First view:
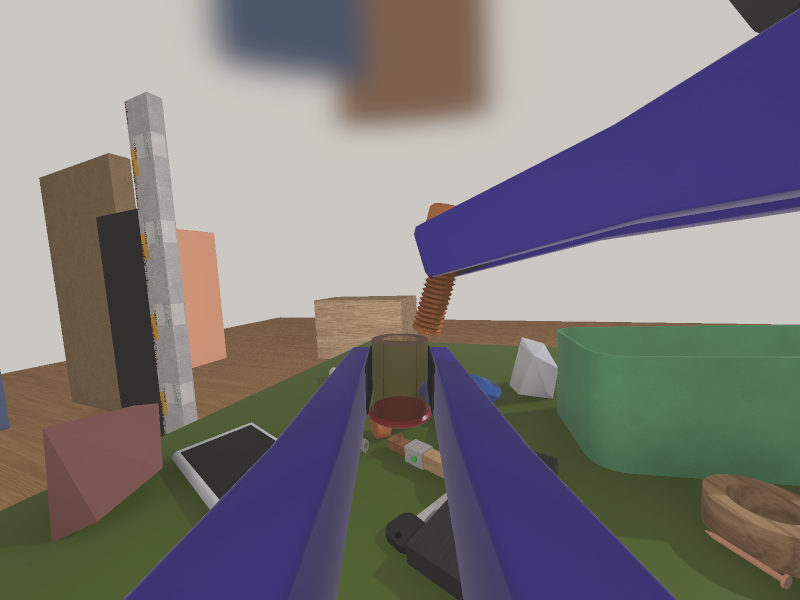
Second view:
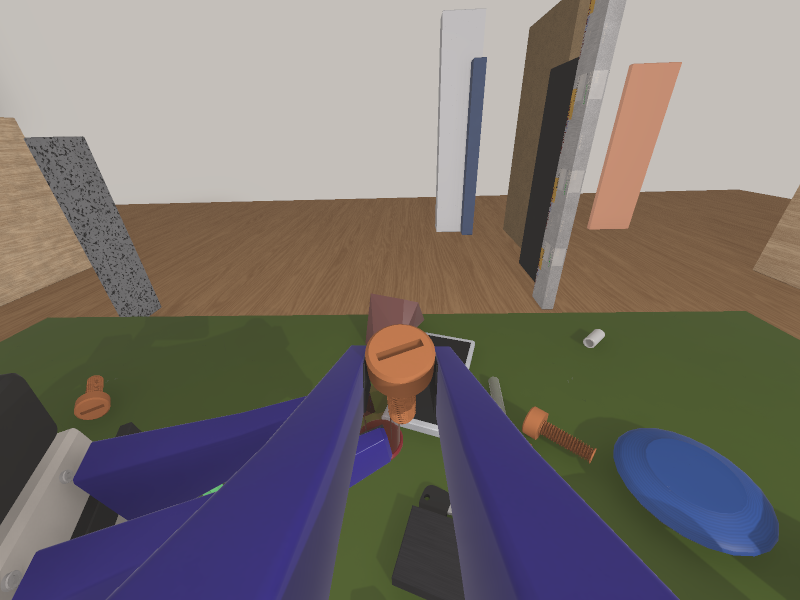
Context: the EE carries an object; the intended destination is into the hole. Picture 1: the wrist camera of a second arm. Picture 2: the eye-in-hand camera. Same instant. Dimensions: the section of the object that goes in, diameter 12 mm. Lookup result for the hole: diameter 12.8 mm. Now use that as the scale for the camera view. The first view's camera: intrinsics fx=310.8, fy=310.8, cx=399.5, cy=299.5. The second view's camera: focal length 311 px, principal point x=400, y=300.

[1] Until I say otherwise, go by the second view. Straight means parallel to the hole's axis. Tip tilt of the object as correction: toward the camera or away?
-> As correction, the tip should be tilted 16° toward the camera.

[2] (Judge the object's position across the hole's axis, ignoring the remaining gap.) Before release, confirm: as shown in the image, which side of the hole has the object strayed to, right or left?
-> Right

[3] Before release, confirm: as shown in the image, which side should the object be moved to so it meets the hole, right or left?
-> Left

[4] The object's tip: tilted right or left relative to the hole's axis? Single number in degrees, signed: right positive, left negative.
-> 2

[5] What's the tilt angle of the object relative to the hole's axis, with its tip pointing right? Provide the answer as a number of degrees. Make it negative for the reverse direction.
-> 2

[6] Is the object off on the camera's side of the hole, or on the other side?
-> the camera's side

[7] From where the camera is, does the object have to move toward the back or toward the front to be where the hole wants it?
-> back
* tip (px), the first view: x=425, y=330
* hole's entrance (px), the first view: x=400, y=338
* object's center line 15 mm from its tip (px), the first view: x=436, y=294
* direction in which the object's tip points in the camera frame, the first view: [-0.25, 0.95, 0.19]
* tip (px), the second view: x=402, y=411
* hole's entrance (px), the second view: x=376, y=401
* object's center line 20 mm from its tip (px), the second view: x=401, y=389
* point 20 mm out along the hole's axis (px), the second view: x=374, y=369
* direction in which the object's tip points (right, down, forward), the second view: [0.02, 0.68, 0.73]
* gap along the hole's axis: 2 mm
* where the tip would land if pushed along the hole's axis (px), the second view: x=402, y=413
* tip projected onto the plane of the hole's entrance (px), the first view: x=425, y=334

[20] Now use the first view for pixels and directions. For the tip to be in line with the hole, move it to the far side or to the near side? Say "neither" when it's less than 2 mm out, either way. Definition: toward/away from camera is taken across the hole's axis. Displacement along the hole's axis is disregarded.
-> near side

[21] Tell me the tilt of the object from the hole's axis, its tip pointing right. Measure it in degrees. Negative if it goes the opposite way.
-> -15

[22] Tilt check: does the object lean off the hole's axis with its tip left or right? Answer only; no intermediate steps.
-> left

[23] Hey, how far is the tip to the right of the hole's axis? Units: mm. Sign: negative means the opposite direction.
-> 10

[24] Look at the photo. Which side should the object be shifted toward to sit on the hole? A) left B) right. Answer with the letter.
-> A
